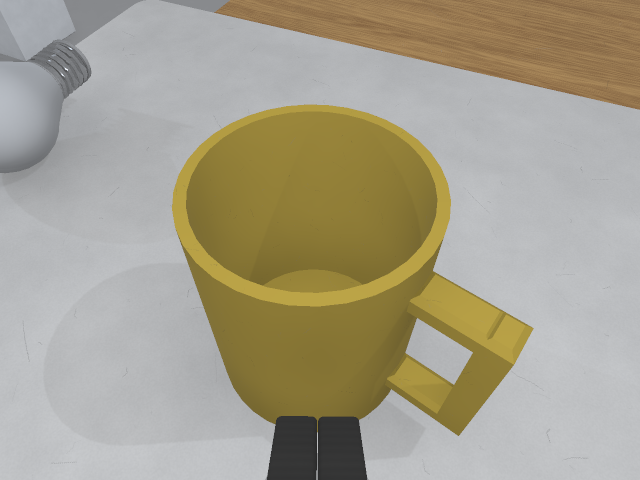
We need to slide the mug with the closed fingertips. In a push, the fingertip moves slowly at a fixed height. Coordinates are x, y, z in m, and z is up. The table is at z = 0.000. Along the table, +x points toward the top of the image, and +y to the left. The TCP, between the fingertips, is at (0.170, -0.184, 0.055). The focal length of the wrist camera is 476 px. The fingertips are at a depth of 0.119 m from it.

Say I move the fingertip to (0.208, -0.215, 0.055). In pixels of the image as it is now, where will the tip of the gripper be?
(421, 302)

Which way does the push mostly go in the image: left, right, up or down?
up

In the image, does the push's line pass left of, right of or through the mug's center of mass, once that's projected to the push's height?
Right of it

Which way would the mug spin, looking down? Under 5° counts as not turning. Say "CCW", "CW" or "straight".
CCW
